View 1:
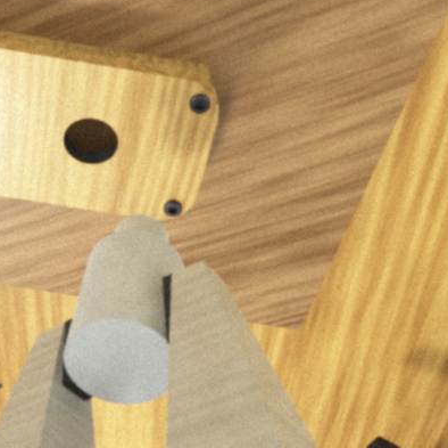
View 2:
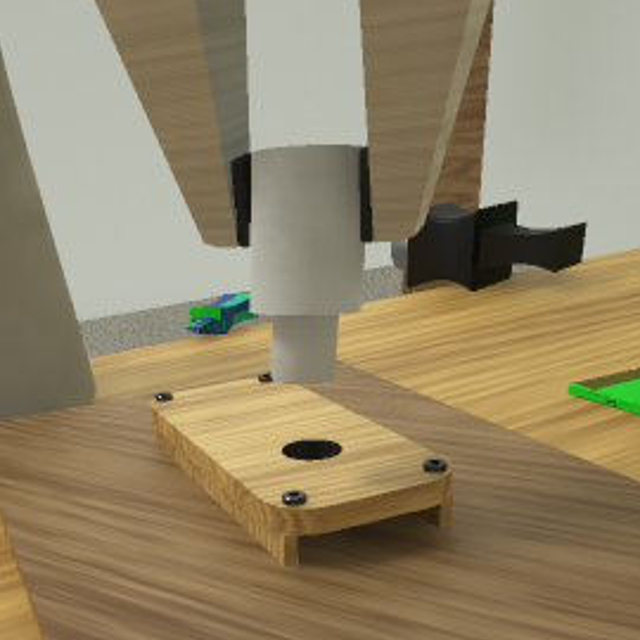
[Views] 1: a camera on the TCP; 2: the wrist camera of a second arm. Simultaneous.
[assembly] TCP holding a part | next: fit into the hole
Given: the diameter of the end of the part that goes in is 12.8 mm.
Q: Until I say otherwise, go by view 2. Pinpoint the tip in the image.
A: (303, 379)
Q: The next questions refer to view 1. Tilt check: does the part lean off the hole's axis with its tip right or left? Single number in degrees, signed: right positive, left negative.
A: 4.1
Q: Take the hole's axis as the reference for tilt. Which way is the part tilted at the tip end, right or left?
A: Right
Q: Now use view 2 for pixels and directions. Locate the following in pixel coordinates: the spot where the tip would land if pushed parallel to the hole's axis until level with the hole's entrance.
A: (305, 479)
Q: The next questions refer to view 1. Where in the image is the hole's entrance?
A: (90, 141)
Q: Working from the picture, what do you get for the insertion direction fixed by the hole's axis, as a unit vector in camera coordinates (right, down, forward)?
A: [0.07, -0.59, 0.81]
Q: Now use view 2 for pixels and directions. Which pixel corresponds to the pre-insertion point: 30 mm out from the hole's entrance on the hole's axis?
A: (309, 317)
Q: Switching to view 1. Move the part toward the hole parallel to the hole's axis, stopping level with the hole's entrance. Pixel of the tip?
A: (144, 181)
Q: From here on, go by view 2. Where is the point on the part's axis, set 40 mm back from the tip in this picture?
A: (310, 158)
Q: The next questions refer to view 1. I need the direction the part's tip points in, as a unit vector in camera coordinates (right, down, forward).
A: [0.13, -0.49, 0.86]
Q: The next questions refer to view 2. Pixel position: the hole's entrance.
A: (311, 449)
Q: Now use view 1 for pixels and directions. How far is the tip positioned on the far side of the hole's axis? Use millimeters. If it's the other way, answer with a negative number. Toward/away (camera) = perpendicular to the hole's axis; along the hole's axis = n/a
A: 10.5
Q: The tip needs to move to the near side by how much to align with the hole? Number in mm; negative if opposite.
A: 10.5
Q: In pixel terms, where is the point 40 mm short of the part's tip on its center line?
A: (121, 359)
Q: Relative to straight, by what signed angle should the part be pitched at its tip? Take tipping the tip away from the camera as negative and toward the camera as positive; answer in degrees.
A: +5.9°
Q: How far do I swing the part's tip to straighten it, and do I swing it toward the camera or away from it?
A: 5.9°, toward the camera
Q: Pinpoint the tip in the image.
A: (141, 235)
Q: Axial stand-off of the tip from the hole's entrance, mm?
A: 21.6 mm
